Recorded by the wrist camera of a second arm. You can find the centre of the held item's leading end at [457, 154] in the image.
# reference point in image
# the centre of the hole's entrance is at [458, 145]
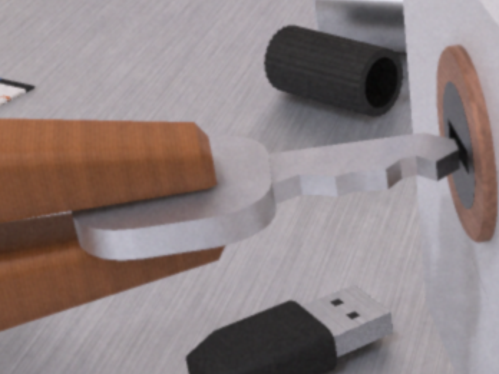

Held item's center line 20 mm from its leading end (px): [280, 179]
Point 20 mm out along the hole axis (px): [282, 171]
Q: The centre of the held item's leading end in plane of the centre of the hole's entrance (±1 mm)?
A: Yes
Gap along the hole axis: 0.3 mm
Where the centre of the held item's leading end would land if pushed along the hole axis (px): [459, 153]
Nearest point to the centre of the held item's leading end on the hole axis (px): [456, 146]
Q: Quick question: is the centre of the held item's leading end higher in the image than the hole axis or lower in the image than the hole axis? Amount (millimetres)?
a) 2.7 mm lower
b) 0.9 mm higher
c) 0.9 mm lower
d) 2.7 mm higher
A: c
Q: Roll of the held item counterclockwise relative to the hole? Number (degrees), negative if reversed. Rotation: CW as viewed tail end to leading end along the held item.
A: 1
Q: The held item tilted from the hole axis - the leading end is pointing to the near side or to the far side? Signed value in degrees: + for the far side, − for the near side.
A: -4
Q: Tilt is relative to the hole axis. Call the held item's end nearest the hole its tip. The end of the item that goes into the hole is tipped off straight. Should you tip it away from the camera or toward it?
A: away
